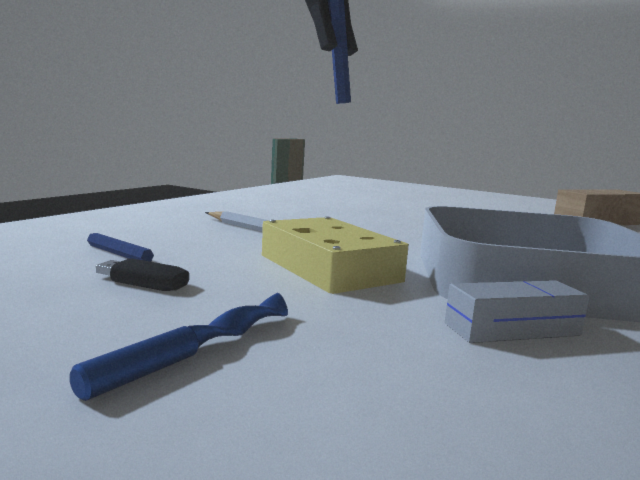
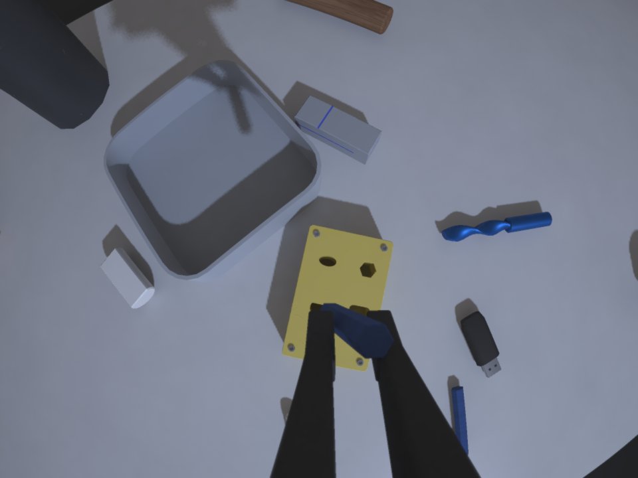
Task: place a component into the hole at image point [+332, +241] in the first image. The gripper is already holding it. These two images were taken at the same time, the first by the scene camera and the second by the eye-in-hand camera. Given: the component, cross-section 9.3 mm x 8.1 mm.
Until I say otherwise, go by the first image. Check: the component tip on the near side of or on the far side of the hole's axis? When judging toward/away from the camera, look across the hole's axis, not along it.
Far side

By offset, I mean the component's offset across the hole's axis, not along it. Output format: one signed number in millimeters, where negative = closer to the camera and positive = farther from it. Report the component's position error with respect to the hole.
33.9

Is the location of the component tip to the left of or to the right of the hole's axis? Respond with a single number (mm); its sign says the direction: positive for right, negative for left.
+1.0

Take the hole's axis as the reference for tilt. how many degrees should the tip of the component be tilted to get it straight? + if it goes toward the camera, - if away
+4.6°
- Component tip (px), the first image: (343, 103)
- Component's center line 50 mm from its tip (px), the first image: (336, 11)
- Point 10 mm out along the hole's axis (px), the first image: (333, 224)
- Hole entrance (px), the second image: (367, 269)
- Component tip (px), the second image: (329, 313)
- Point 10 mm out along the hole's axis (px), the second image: (370, 268)
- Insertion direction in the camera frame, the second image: [0.01, 0.15, 0.99]
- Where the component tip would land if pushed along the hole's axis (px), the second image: (326, 305)
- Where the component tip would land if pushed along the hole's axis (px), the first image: (334, 229)
